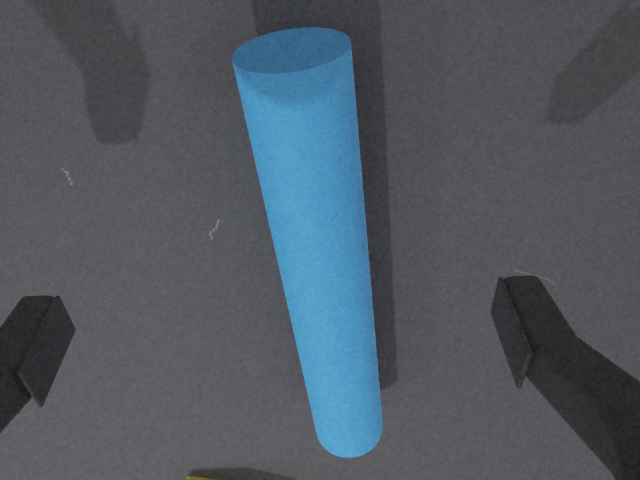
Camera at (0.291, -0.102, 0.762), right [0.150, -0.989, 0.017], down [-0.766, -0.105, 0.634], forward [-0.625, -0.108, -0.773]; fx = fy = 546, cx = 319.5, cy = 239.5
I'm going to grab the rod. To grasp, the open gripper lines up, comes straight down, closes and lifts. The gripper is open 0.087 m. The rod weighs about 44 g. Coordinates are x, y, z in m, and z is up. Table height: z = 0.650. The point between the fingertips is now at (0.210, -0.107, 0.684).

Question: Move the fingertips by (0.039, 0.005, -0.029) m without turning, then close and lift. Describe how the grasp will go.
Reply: It's held firmly, and lifts cleanly.
